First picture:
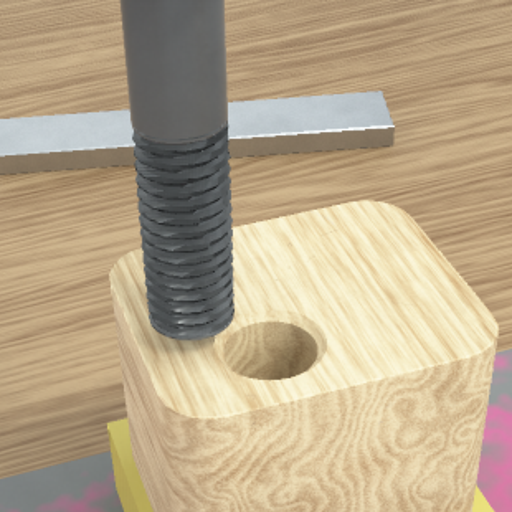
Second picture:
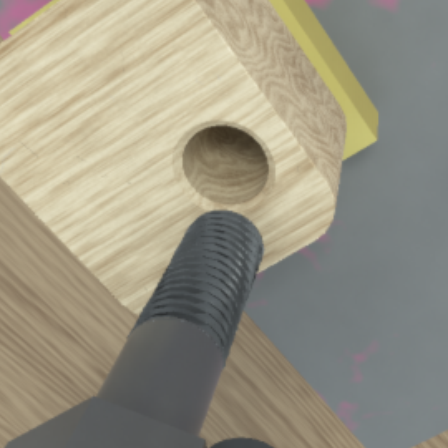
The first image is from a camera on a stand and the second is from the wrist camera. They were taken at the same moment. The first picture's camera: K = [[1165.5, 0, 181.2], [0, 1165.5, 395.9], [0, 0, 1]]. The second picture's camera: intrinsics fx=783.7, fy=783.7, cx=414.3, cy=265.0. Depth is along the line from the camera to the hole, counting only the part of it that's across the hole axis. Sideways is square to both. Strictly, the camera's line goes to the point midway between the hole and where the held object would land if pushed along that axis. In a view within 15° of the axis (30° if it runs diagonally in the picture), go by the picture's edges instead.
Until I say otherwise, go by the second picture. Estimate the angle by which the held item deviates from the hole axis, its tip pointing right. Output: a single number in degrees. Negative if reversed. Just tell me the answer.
1
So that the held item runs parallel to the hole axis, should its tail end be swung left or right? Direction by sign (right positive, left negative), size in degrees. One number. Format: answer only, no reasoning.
1
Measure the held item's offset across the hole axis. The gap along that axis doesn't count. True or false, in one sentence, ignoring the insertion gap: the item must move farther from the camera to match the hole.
False, it must not move farther from the camera.
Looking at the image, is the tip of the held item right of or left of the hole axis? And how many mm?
right, 7.4 mm
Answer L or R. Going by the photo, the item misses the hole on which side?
R
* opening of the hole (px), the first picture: [270, 343]
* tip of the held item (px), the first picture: [191, 316]
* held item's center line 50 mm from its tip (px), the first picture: [179, 112]
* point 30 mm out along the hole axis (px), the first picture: [268, 230]
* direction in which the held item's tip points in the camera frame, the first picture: [0.06, 0.77, 0.64]
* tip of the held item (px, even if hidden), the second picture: [225, 242]
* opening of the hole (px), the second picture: [224, 169]
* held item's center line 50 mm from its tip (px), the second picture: [172, 362]
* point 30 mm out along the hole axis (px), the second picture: [198, 224]
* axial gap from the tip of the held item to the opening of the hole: 4.3 mm
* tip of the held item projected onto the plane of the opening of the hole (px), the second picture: [229, 234]
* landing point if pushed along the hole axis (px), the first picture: [192, 331]
